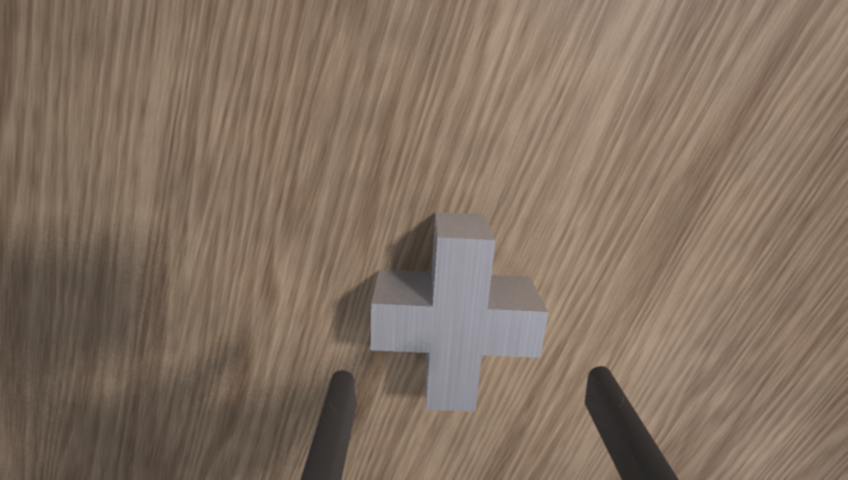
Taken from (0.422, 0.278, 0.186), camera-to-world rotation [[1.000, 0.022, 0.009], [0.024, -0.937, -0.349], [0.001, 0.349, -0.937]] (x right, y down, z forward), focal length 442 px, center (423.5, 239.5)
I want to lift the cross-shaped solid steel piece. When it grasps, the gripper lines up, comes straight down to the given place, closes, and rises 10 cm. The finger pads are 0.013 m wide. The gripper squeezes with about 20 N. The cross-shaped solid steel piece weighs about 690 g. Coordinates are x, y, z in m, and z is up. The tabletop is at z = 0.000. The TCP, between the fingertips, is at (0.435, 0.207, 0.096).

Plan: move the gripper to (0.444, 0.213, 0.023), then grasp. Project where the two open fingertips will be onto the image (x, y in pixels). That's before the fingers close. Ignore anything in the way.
(404, 253) and (546, 250)

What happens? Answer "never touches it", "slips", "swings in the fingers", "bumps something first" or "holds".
swings in the fingers

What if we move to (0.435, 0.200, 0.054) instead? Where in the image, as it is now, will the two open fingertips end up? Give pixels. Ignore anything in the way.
(374, 323) and (539, 320)

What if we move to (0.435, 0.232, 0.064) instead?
(369, 246) and (559, 242)
